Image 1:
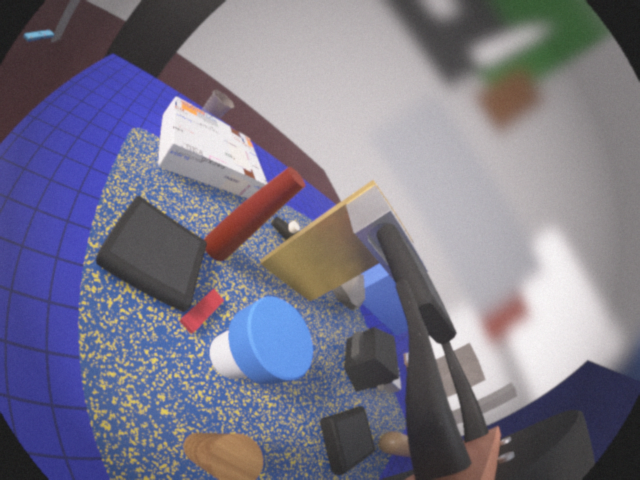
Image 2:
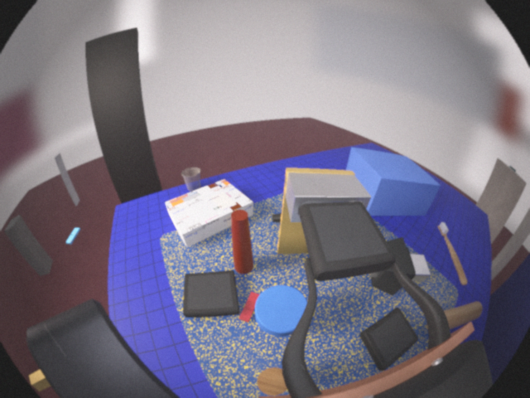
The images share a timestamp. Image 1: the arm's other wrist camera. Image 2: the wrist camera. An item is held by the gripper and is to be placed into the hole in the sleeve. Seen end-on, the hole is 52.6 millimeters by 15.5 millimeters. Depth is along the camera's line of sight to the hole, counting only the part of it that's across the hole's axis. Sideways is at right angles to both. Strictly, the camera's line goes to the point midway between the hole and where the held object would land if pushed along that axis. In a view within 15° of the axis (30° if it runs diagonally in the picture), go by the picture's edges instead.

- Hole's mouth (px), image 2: [332, 209]
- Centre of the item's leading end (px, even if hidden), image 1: [402, 252]
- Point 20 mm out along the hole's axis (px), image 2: [341, 229]
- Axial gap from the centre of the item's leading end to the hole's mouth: 3.2 mm
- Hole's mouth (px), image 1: [396, 255]
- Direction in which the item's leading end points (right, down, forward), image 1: [-0.02, -0.57, 0.82]

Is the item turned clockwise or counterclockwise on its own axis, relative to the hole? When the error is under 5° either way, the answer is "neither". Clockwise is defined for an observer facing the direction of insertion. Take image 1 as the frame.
neither
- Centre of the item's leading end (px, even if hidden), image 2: [332, 208]
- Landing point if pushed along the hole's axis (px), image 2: [330, 205]
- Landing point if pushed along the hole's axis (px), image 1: [400, 248]

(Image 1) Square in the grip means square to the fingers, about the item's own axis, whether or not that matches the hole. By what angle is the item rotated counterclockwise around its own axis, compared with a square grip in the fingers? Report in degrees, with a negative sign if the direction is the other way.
0
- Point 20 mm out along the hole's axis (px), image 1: [406, 278]

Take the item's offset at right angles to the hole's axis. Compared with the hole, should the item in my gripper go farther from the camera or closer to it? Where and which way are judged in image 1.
It should go farther from the camera.

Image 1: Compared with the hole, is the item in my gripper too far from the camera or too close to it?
It's too close to the camera.
